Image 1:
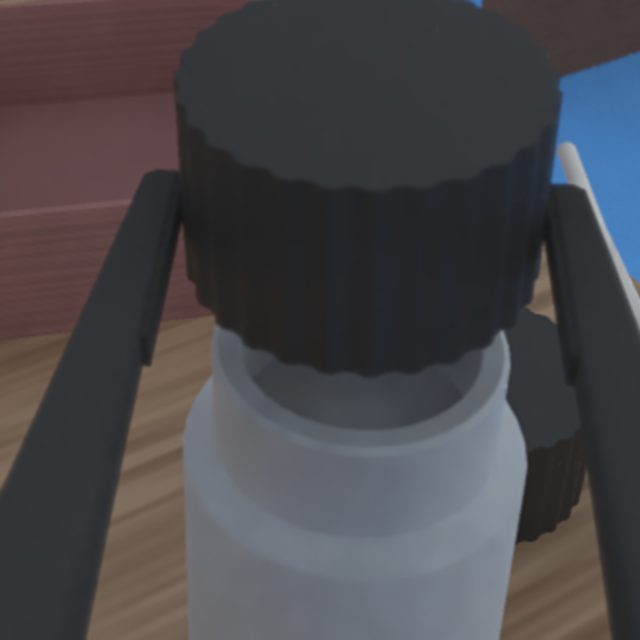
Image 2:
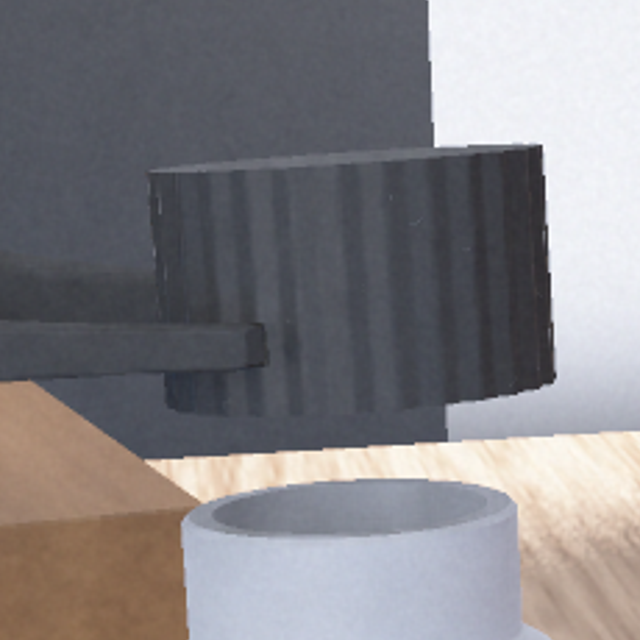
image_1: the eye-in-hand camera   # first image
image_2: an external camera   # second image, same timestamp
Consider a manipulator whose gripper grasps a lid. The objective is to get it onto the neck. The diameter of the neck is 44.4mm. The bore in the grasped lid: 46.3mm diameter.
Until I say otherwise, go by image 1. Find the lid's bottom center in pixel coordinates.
(360, 249)
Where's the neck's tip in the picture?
(360, 340)
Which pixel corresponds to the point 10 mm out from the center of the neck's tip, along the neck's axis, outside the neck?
(363, 288)
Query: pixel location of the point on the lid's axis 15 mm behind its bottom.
(363, 165)
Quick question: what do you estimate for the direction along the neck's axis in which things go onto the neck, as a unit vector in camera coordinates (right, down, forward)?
[-0.02, 0.86, 0.52]
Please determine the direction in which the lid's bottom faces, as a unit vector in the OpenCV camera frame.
[0.01, 0.84, 0.55]
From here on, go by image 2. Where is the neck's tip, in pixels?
(349, 507)
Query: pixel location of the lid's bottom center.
(361, 391)
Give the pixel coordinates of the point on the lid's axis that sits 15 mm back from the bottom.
(352, 275)
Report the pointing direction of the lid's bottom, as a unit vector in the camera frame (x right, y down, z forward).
[0.07, 0.97, 0.23]
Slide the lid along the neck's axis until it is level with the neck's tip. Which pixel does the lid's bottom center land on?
(367, 507)
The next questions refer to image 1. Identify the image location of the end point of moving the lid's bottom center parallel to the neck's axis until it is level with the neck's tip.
(355, 329)
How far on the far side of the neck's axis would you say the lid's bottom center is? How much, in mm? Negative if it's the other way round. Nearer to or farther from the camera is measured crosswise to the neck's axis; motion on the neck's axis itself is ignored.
2.3
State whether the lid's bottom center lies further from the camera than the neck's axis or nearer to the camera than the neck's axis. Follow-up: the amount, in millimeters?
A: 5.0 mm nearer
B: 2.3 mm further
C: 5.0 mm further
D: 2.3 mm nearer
B
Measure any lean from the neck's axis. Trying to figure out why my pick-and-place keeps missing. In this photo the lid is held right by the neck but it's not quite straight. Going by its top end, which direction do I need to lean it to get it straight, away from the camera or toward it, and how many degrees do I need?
Away from the camera, 2°
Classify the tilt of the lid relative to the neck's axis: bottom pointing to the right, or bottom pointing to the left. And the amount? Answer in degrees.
1° right
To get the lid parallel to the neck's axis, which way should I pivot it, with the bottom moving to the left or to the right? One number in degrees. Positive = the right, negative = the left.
-1
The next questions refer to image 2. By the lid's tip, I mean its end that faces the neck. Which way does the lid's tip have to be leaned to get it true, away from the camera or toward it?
Away
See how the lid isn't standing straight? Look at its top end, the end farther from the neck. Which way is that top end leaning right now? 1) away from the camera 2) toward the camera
1
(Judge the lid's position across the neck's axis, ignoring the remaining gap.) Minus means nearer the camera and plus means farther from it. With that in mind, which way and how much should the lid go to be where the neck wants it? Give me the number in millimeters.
+0.6 mm
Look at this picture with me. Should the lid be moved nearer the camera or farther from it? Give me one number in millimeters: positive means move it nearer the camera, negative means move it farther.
-0.6 mm
